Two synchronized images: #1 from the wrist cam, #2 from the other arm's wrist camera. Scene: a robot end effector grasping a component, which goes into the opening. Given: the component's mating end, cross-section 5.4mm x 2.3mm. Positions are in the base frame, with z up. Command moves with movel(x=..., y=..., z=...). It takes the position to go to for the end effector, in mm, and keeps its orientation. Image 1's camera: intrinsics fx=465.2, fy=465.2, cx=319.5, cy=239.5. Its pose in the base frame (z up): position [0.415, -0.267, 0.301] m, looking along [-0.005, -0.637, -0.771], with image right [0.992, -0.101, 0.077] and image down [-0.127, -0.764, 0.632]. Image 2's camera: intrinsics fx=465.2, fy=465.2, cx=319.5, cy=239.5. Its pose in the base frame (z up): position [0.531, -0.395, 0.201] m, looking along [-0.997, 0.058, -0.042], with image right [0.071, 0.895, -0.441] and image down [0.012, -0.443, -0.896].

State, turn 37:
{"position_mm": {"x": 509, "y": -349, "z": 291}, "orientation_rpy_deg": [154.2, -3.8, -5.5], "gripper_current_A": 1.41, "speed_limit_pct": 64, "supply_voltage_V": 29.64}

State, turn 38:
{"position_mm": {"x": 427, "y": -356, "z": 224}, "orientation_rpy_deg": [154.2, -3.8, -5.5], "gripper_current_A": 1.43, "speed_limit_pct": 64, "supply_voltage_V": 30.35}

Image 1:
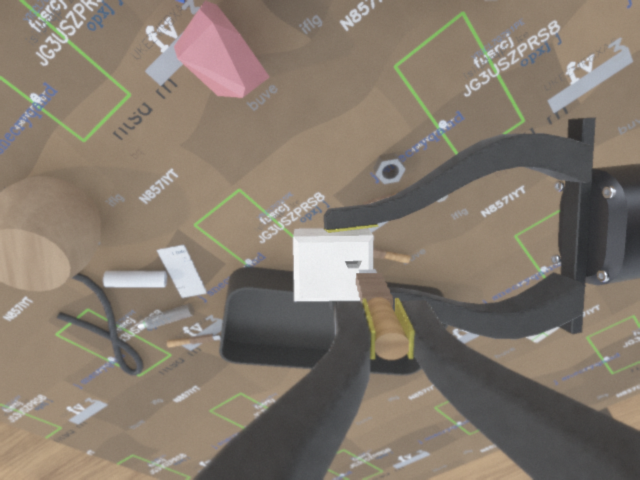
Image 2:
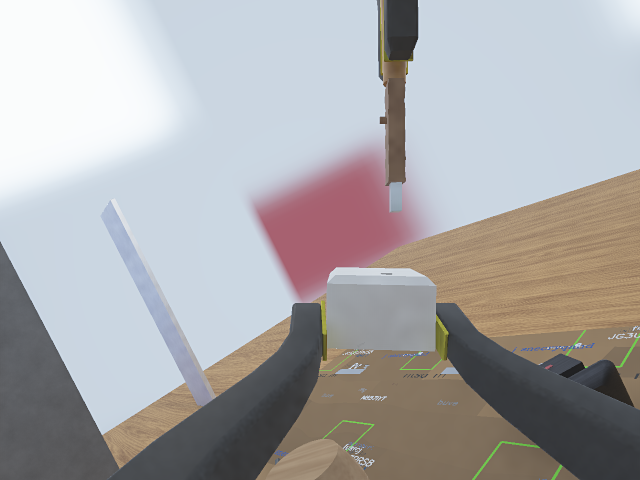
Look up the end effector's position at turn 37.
{"x": 509, "y": -349, "z": 291}
